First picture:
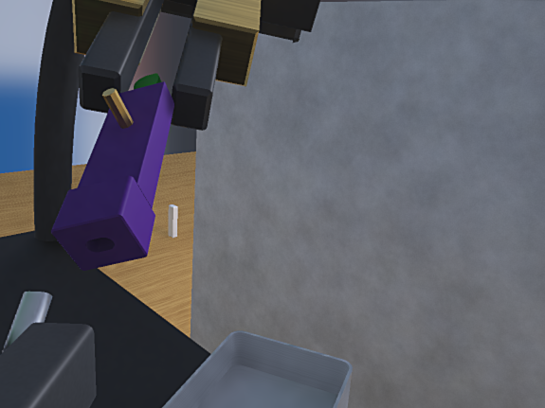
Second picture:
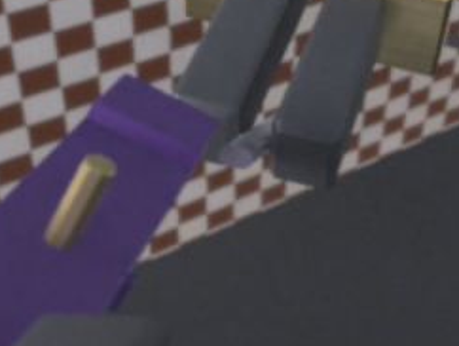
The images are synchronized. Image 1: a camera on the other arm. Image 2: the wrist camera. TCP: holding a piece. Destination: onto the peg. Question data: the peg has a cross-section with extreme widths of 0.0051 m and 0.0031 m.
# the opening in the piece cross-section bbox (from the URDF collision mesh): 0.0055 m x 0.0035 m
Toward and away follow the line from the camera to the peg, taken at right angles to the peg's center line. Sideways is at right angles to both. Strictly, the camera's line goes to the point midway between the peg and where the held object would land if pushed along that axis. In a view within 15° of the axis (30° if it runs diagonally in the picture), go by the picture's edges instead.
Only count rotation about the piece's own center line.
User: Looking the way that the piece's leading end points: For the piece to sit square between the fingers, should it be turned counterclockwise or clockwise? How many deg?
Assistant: Counterclockwise, 27.9°

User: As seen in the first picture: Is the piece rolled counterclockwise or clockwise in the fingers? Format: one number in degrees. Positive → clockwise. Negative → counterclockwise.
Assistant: -27.9

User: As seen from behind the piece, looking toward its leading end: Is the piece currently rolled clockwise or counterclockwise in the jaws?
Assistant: Clockwise

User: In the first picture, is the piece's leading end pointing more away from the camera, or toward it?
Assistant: Toward
